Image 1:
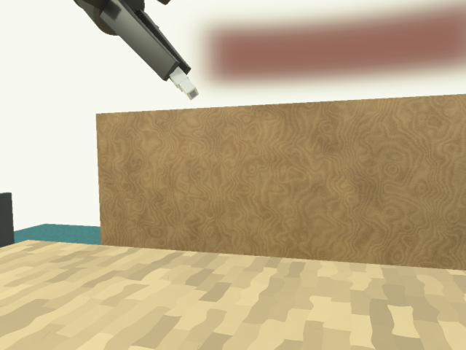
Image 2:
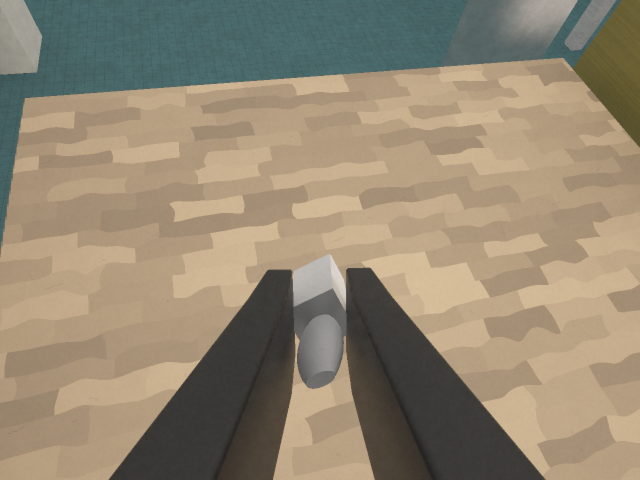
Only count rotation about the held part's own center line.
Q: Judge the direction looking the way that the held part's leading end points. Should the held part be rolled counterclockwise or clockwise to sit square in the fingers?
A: Clockwise
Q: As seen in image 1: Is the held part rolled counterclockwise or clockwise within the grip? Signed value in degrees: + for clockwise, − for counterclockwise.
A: 26
